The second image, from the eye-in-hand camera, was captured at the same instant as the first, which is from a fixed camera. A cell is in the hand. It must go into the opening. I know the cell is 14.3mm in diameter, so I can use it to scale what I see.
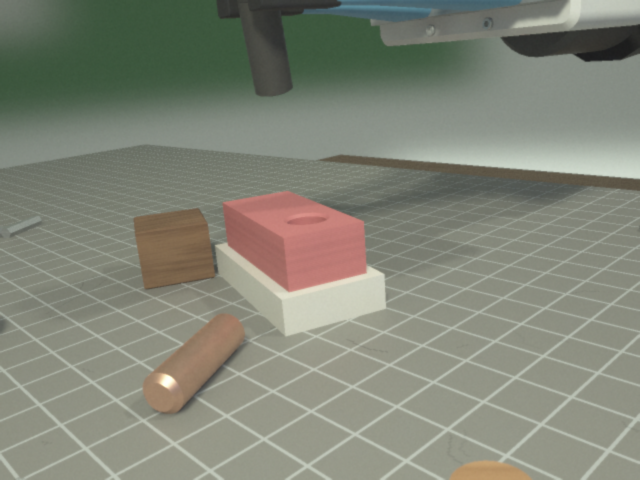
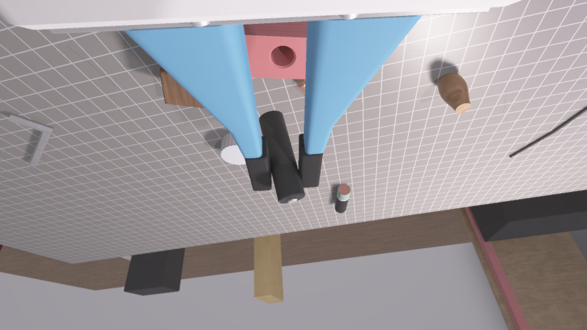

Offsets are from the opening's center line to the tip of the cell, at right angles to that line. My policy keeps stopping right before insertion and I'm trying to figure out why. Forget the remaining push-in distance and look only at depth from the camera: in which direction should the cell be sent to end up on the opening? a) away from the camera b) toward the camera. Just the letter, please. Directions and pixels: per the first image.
b

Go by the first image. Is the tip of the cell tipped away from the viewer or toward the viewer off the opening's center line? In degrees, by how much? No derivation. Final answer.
Away, 14°

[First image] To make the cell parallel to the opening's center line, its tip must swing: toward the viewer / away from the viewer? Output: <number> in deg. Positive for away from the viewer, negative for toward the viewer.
-14

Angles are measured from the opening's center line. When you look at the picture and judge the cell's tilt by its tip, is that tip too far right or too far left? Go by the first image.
The tip is too far right.
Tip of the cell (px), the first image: [274, 90]
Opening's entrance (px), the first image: [306, 218]
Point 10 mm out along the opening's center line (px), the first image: [304, 193]
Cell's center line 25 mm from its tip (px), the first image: [261, 21]
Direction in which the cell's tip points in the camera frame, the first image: [0.14, 0.84, 0.52]
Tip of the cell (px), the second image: [270, 117]
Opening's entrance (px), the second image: [282, 57]
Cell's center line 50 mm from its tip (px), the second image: [292, 199]
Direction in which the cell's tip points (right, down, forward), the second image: [-0.25, -0.90, 0.36]
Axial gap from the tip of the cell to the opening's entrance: 48.6 mm
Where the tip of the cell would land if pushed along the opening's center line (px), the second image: [268, 62]
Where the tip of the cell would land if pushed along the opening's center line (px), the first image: [286, 216]

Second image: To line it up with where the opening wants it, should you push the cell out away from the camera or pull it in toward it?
Pull in

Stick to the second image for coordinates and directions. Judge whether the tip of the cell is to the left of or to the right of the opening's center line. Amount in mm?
Left, 9.3 mm

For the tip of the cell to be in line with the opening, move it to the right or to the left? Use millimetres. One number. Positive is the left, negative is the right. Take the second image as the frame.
-9.3
